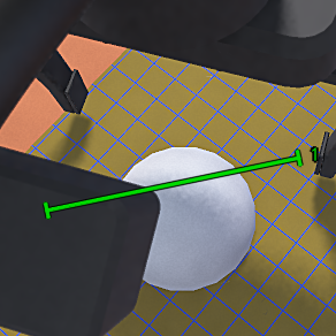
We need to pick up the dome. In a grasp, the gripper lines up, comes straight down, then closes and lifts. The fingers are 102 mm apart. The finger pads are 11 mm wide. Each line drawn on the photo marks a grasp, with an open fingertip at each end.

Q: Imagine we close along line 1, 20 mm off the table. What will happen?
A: It slips out of the fingers as they lift.
